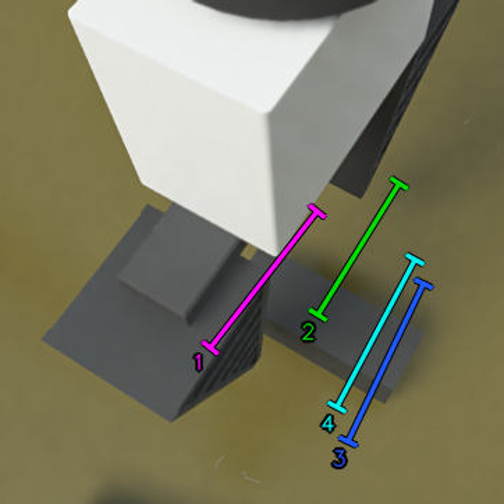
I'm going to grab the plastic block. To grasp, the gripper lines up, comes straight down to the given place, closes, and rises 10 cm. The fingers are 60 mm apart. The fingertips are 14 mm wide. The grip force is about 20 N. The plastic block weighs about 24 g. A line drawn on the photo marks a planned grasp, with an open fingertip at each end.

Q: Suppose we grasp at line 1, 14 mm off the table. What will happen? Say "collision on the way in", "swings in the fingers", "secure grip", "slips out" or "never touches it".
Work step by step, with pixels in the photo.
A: Open fingertips: (210, 347) and (317, 211)
Way in: clear.
The fingers overlap it by 7 mm from their tips.
Width at the pads: 20 mm
Once gripped, the pads press on it head-on.
Weight: about 24 g
Center of mass: (323, 323), 25 mm horizontally from the middle of where it's gripped
The pads can hold that.
Answer: secure grip
